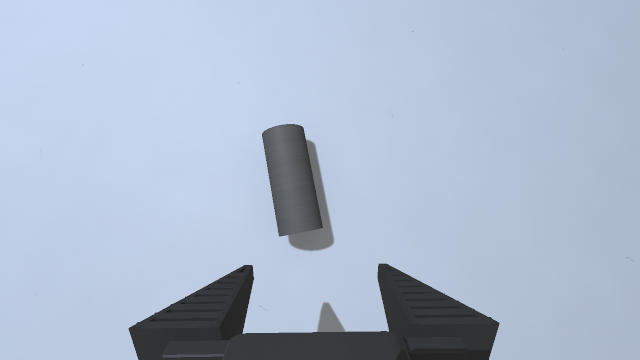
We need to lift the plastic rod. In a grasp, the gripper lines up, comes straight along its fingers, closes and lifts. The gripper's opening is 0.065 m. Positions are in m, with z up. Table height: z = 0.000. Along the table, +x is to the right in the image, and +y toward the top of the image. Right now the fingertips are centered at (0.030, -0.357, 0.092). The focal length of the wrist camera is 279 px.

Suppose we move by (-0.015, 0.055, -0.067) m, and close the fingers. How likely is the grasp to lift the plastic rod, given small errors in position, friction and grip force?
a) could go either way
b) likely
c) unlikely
a
